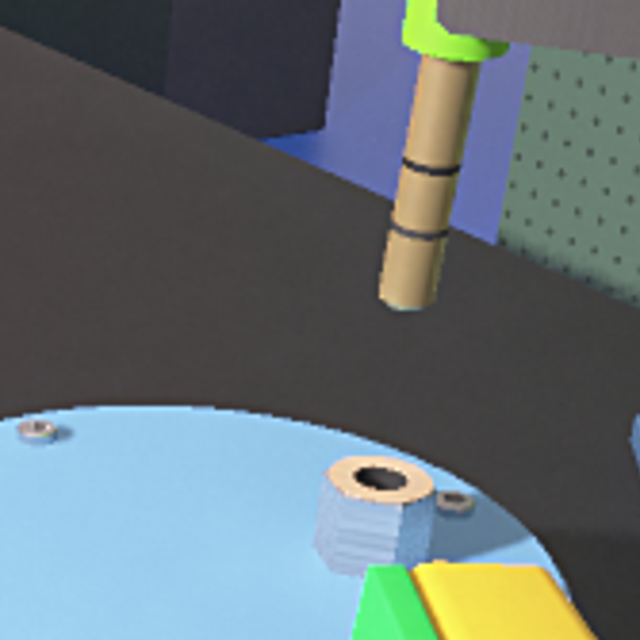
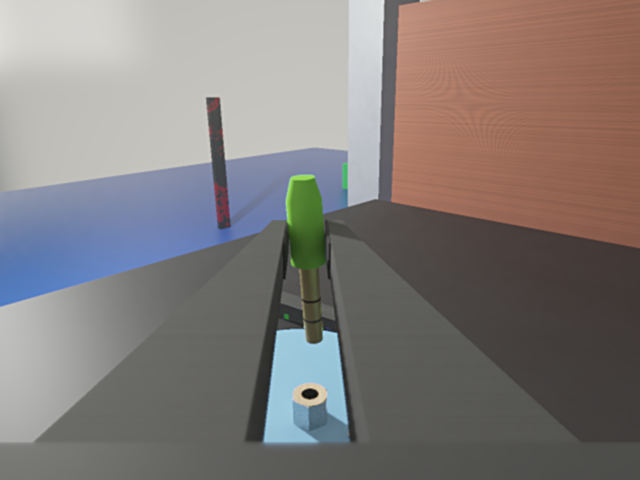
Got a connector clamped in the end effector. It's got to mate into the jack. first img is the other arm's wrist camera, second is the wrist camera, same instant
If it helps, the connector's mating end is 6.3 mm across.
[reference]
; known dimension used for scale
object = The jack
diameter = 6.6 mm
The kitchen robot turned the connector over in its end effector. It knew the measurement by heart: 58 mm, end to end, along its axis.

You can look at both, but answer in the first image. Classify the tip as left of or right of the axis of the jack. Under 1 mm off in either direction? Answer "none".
none
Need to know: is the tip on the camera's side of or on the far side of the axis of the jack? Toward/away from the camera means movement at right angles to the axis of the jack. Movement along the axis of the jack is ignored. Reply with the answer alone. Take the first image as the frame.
far side
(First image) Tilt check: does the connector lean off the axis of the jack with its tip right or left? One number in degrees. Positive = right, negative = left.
-2
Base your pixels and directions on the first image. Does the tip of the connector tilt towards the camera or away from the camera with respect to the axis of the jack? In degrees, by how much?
3 deg away
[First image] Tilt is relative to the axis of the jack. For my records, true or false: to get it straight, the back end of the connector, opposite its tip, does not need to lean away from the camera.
False
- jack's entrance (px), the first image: (380, 478)
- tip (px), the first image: (405, 303)
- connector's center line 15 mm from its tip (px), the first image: (428, 178)
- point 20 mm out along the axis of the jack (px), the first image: (405, 323)
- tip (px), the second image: (314, 341)
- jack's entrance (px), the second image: (310, 393)
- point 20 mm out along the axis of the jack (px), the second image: (308, 346)
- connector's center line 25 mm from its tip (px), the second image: (309, 276)
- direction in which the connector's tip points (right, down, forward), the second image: [0.07, 0.93, 0.35]
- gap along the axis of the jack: 22 mm
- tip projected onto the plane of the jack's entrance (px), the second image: (315, 393)
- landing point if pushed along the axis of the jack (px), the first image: (378, 471)
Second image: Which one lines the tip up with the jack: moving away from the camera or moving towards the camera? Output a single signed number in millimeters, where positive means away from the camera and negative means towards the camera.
0
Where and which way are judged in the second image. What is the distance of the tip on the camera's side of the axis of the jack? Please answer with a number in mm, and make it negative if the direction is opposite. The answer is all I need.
0
